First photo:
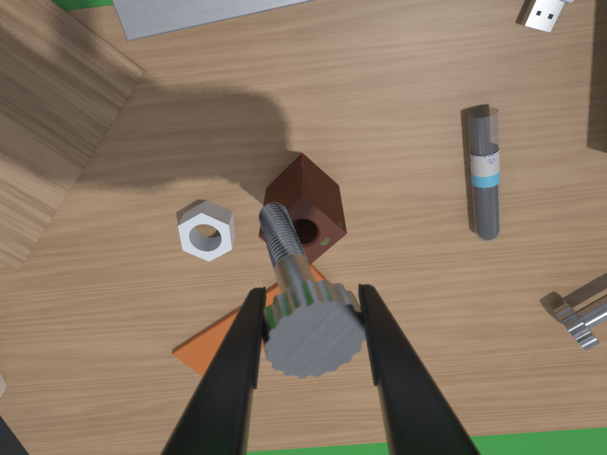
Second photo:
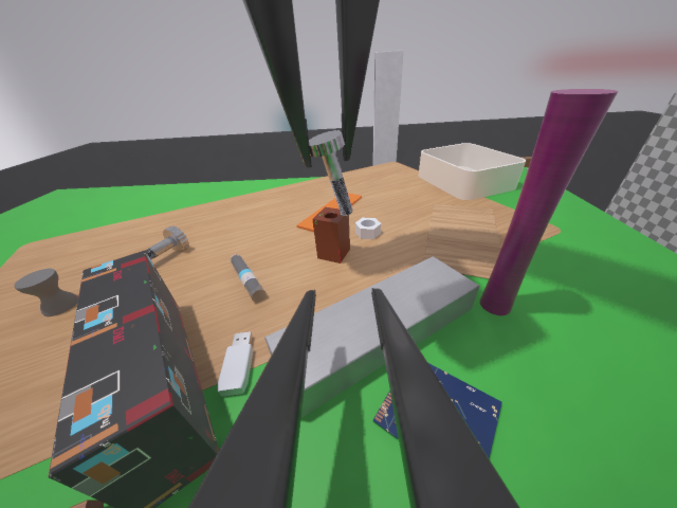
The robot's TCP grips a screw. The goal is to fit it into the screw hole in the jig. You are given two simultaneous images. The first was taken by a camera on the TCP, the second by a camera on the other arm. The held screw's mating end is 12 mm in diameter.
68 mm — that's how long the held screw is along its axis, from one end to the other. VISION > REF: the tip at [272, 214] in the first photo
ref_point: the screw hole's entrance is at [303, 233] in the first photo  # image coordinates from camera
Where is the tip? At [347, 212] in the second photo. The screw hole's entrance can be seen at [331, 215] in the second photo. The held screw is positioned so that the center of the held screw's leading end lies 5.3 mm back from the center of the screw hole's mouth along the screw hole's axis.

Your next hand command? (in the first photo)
Tilt the screw's back end 13 deg left, pivoting on its tip. Move the screw 12.6 mm right and 11.1 mm away from the camera. Then guide it straight in.
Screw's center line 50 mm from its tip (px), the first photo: [302, 297]
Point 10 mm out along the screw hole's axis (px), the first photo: [303, 246]
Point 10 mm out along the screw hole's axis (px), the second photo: [330, 205]
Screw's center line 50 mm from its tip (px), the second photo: [330, 160]
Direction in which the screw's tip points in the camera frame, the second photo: [0.28, 0.74, 0.61]
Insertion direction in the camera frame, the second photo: [0.06, 0.81, 0.58]
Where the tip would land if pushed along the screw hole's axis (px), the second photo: [347, 217]
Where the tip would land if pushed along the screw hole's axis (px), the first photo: [273, 208]
